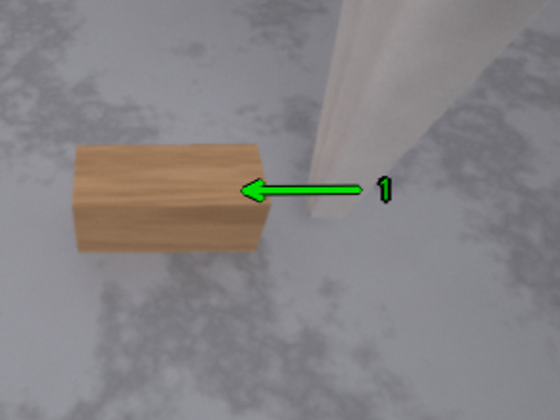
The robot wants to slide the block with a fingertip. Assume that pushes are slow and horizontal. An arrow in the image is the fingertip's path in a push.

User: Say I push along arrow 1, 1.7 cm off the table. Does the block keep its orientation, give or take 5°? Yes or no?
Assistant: Yes
